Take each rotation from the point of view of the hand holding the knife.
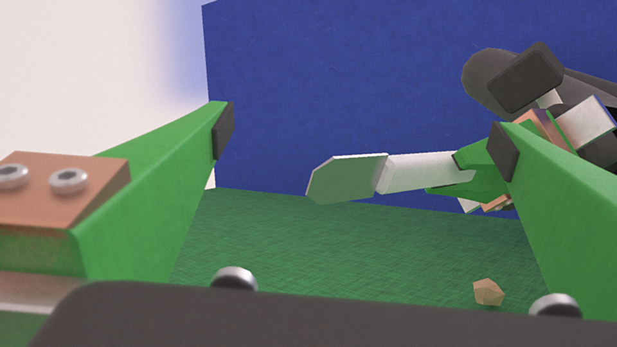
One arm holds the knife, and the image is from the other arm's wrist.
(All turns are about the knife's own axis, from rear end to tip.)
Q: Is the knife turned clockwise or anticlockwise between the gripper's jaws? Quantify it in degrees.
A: Clockwise, 30°

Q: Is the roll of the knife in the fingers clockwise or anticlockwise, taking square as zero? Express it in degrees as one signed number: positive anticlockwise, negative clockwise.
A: -30
